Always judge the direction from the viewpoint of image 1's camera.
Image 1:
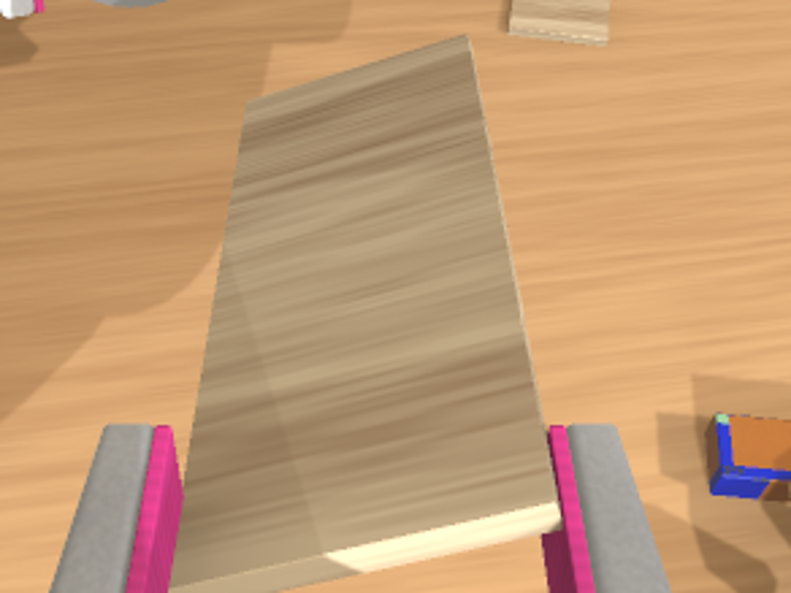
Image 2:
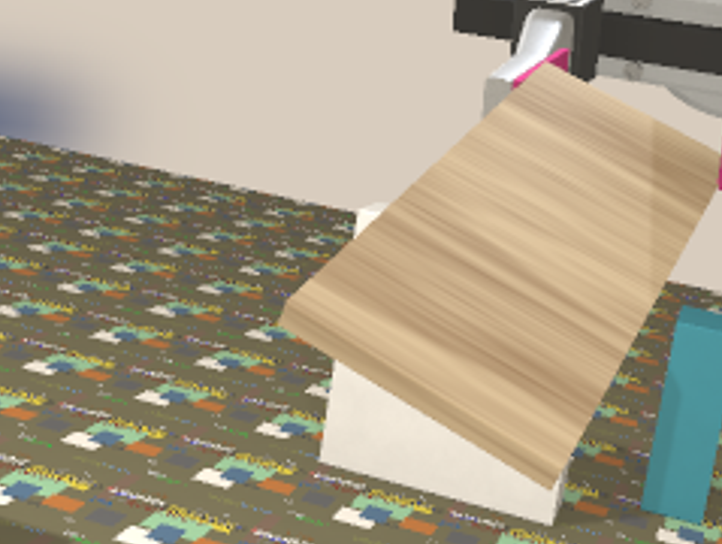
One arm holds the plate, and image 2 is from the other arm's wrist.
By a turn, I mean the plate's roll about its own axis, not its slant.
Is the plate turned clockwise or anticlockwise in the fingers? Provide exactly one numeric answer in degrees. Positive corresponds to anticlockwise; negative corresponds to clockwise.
19
